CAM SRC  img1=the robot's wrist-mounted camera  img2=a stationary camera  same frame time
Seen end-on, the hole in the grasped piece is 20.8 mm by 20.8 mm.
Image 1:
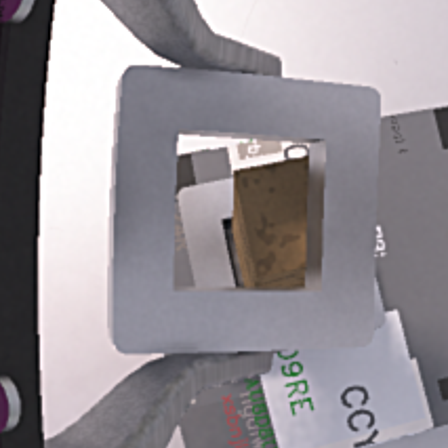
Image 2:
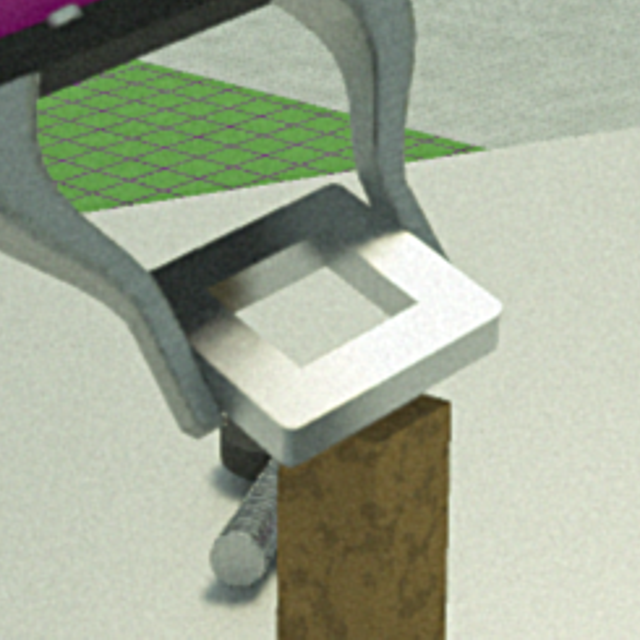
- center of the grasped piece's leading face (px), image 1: [238, 212]
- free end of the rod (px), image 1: [297, 212]
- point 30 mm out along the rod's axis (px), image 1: [318, 159]
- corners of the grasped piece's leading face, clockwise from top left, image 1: [117, 71], [362, 94], [355, 340], [107, 346]
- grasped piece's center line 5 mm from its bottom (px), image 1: [247, 212]
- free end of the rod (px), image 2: [365, 406]
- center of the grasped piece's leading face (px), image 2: [313, 335]
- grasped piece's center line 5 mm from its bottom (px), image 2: [314, 306]
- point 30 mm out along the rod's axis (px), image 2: [369, 195]
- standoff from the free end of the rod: 7.9 mm
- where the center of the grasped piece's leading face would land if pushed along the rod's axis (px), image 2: [313, 389]
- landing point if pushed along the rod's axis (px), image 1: [237, 223]

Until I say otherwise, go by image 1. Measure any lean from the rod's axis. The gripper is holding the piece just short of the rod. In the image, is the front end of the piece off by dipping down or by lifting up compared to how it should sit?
up

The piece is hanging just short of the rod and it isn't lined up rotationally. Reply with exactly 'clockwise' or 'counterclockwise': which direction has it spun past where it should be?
clockwise

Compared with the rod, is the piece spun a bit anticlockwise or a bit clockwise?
clockwise

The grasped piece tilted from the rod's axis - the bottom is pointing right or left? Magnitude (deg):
left, 15 deg

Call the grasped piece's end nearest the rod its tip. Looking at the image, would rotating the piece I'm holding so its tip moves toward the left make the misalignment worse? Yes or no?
Yes

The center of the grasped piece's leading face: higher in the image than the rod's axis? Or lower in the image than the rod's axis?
lower

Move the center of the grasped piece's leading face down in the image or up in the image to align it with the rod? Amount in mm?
up, 2.4 mm

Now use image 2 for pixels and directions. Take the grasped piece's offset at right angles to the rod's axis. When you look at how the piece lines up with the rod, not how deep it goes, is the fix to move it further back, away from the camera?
No

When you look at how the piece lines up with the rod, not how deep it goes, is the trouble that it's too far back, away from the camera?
Yes
